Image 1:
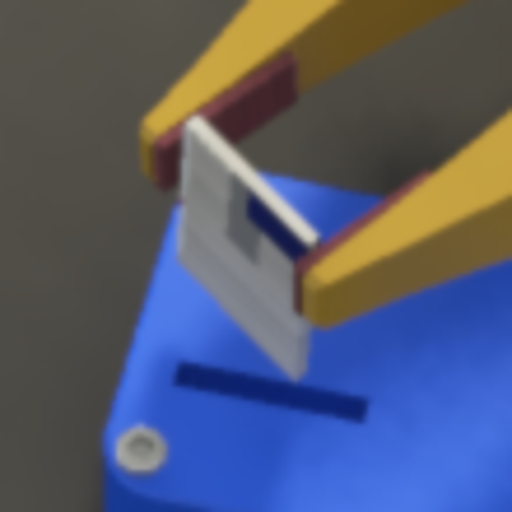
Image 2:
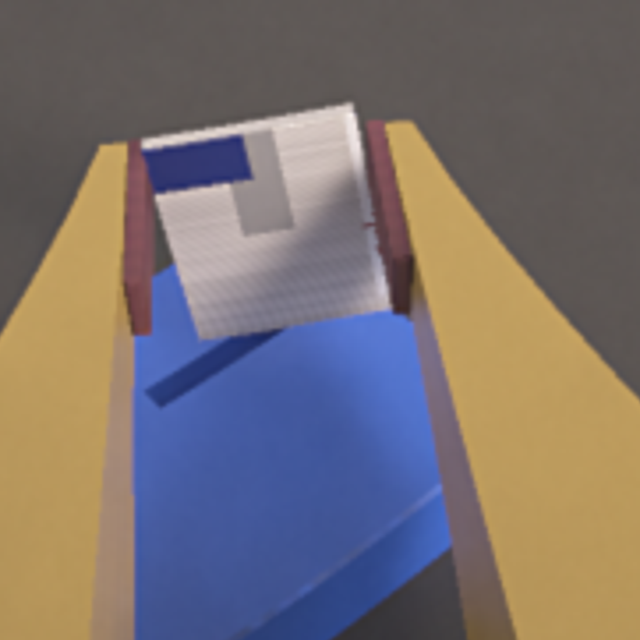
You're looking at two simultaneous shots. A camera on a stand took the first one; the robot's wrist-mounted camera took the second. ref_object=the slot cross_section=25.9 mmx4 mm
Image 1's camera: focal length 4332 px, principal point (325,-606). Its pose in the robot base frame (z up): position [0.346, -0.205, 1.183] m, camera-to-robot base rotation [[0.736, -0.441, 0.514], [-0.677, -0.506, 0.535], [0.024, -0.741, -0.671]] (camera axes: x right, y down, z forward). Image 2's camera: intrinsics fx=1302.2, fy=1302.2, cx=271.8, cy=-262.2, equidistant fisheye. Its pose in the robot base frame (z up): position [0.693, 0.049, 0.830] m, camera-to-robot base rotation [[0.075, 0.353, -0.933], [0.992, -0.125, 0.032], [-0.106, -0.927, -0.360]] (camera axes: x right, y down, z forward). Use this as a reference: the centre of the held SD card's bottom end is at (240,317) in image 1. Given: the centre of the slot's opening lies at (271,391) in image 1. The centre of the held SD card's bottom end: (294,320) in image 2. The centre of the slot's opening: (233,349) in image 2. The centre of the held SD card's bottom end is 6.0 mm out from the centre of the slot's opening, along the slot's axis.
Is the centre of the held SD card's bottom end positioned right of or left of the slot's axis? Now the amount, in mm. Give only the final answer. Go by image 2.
8.3 mm right
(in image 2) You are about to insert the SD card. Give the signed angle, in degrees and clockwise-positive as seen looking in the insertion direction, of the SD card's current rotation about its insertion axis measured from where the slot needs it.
+36°
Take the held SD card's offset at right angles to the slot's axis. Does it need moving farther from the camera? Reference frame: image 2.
Yes.
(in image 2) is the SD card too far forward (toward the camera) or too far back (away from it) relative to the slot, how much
too far forward, 2.3 mm
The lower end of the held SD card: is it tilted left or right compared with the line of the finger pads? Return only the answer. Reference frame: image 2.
Right
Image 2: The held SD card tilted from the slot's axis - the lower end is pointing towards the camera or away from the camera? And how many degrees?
1 degree towards
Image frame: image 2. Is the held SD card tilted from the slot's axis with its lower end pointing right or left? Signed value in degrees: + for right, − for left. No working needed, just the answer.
4
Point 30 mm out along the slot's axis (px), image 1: (274,253)
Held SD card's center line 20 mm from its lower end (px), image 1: (247,232)
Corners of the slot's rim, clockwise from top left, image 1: (179,360), (370,398), (364,423), (172,384)
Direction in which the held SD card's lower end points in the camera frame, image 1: [-0.06, 0.70, 0.71]
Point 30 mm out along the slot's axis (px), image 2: (200,178)
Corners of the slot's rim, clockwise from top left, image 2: (142,391), (299,292), (319,307), (160,408)
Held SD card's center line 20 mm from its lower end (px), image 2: (266,206)
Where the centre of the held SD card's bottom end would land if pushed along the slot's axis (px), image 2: (299,351)
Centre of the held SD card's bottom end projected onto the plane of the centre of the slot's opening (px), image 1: (239,344)
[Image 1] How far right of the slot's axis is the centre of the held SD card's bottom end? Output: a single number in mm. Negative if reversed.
-4.3
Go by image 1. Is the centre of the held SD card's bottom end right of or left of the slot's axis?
Left
